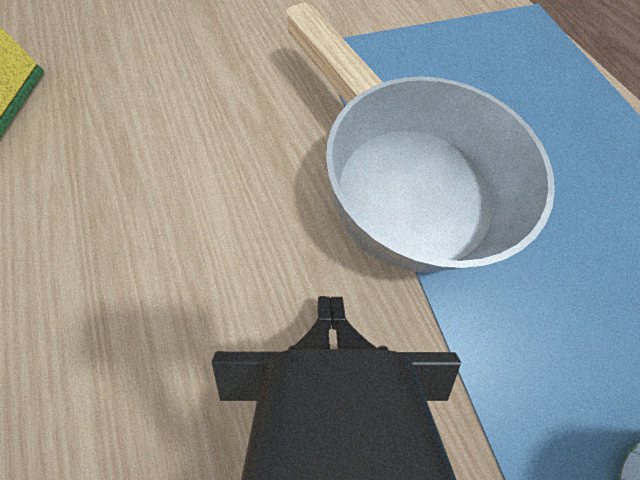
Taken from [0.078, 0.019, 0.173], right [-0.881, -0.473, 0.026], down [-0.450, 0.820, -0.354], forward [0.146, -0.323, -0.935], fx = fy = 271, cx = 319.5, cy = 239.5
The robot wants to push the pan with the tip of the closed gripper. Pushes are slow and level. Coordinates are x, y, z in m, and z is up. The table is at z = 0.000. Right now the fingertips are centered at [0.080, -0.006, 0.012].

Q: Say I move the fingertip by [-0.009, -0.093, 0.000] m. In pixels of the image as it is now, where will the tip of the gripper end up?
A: [403, 187]

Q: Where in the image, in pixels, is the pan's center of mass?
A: [414, 174]

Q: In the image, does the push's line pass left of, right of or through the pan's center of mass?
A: Through it

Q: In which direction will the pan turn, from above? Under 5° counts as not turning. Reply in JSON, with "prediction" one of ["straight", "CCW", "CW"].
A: {"prediction": "straight"}

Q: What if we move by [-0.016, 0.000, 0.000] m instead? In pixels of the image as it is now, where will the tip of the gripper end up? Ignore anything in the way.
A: [354, 314]

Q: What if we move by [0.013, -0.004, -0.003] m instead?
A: [313, 284]

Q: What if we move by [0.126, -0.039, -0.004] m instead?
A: [198, 167]

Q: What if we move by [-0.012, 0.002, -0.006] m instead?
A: [345, 314]
